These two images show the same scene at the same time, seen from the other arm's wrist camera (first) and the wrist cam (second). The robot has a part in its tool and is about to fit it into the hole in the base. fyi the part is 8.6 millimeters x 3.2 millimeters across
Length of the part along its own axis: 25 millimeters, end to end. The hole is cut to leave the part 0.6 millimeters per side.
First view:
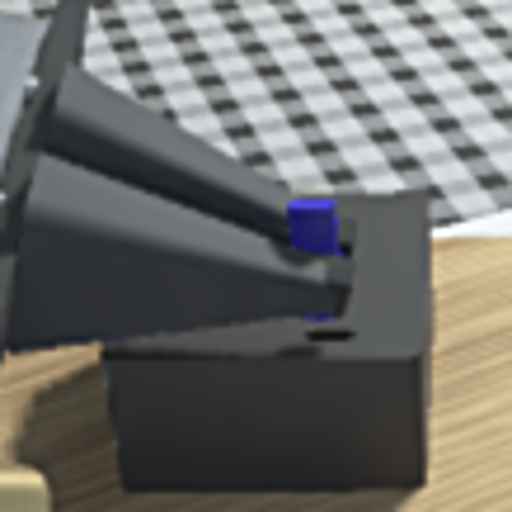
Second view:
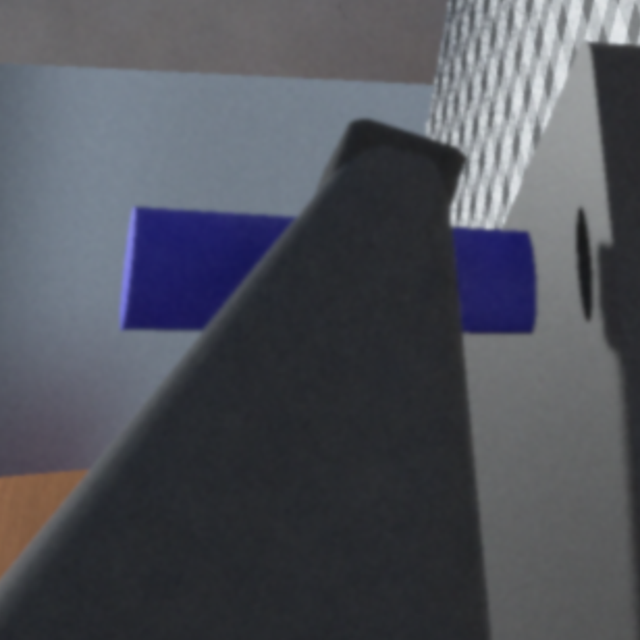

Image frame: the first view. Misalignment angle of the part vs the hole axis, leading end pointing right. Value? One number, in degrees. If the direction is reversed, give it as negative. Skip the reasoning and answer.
0
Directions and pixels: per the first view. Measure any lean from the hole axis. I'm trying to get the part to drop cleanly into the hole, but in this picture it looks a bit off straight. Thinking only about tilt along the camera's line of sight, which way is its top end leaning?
Toward the camera
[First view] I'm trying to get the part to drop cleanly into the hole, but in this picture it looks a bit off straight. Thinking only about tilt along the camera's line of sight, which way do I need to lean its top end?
Away from the camera
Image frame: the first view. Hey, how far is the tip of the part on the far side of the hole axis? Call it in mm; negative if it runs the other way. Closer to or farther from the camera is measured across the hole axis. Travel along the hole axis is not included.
0.2
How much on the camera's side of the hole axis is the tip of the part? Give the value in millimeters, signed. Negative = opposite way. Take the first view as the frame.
-0.2
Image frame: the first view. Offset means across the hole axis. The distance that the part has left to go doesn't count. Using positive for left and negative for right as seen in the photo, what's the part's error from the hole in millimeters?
+1.4 mm
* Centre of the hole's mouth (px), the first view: (330, 335)
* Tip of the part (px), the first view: (321, 315)
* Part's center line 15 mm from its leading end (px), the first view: (315, 250)
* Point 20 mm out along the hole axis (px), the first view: (323, 239)
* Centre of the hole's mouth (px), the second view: (584, 263)
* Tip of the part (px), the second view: (528, 281)
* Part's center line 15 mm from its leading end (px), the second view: (307, 273)
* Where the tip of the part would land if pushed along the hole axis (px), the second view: (585, 279)
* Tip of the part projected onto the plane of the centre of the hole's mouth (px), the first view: (322, 335)
